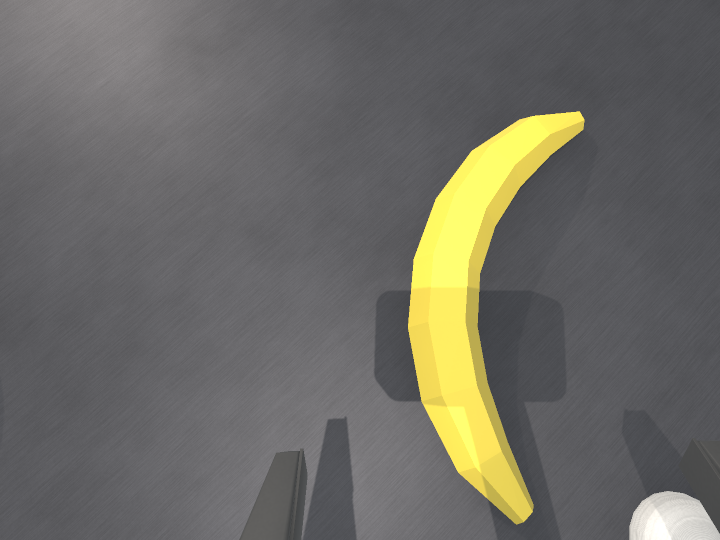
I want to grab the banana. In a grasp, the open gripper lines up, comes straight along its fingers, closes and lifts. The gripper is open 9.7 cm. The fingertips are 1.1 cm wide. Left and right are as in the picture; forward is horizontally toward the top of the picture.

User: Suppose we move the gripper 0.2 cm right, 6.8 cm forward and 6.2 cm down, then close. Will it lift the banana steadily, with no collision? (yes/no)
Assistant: yes

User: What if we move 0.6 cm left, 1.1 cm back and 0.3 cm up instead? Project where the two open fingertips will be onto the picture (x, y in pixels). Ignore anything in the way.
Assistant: (279, 511) and (675, 501)

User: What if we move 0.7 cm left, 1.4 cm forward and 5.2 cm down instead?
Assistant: (307, 408) and (571, 400)

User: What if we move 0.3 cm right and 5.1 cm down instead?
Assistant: (333, 449) and (607, 441)

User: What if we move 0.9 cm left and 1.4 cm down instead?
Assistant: (282, 456) and (624, 447)

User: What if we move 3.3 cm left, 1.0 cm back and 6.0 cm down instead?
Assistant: (238, 475) and (500, 469)

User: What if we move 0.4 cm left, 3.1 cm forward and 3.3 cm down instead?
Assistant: (310, 355) and (596, 346)
